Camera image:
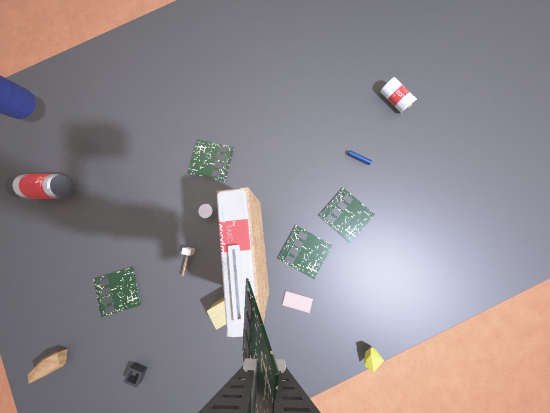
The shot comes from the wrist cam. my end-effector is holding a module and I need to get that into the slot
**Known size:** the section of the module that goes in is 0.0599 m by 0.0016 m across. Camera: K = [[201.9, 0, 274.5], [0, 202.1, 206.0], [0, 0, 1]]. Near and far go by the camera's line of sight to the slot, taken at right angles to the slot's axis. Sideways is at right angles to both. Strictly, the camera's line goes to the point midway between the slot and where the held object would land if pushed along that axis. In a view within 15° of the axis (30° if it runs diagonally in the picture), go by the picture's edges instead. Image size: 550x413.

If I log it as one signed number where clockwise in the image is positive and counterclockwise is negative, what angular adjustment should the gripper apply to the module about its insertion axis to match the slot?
-7.7°
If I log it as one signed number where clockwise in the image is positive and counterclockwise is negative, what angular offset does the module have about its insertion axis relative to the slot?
7.7°
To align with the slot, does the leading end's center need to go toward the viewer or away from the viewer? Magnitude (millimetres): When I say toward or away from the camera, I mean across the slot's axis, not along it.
toward, 1.7 mm
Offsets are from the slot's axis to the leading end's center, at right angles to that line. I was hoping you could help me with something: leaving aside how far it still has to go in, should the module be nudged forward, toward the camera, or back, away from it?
forward
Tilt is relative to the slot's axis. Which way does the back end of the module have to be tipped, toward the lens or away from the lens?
Toward the lens
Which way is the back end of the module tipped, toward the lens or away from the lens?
Away from the lens
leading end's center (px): [245, 316]
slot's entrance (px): [236, 283]
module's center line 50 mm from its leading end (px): [262, 395]
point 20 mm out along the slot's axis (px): [230, 290]
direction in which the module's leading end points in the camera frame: [-0.30, -0.22, 0.93]
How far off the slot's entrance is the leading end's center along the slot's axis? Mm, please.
Hard to tell at this size: probably 35 to 56 mm. A closer look would settle it.
